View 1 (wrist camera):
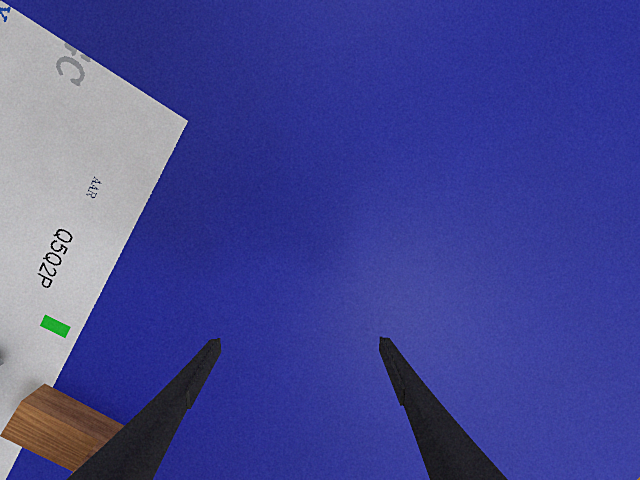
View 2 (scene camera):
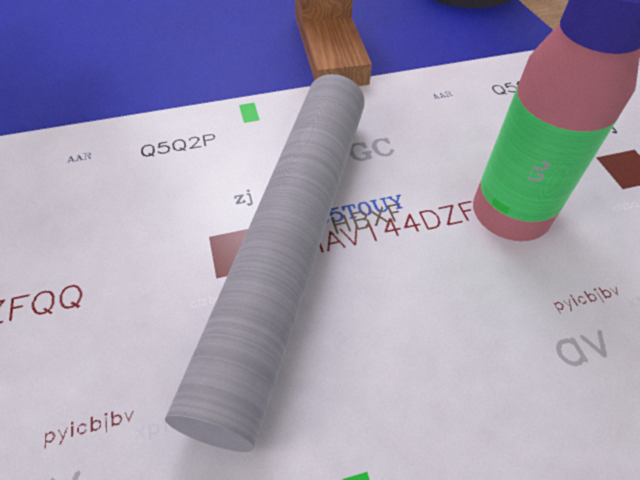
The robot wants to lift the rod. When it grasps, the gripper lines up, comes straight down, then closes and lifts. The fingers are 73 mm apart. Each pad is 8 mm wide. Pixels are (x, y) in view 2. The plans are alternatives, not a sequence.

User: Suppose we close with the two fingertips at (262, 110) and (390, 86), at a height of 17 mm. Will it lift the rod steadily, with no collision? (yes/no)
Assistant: no

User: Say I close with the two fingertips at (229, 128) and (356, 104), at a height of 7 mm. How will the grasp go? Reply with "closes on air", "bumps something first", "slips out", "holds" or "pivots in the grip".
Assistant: slips out

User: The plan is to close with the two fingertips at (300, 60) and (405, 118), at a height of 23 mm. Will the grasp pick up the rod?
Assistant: No

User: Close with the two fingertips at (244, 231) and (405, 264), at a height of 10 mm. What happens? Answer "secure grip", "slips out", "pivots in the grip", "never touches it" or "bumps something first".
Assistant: secure grip

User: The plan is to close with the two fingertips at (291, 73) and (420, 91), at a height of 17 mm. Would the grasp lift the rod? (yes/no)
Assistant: no

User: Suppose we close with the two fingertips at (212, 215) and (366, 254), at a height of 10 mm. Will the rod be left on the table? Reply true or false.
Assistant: false

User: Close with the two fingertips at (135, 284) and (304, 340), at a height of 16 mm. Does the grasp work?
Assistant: Yes

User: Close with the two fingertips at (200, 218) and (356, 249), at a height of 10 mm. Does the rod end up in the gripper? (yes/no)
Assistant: yes

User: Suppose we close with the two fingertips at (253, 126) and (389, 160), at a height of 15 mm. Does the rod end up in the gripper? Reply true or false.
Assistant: true

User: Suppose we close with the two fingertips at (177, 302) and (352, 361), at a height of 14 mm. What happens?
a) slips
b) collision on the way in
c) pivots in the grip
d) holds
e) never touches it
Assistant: d
